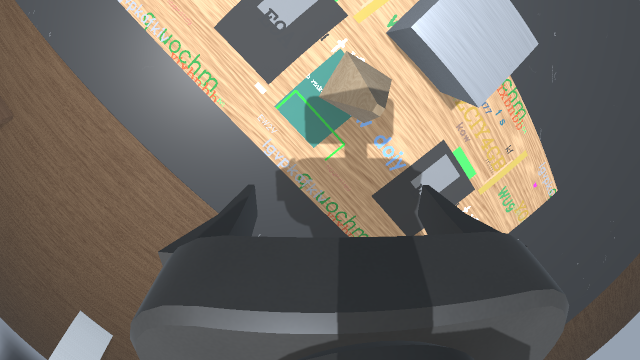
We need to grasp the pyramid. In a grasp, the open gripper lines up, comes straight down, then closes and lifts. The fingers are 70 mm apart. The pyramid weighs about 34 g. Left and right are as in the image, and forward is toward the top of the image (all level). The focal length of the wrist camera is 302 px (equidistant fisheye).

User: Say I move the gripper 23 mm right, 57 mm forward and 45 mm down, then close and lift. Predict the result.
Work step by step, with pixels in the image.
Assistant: Open fingertips: (311, 55) and (443, 63)
Their height above the table: 73 mm
Way in: clear.
Between the pads: nothing. They close 10 mm to the side of it.
Answer: The fingers miss it, and close on air.
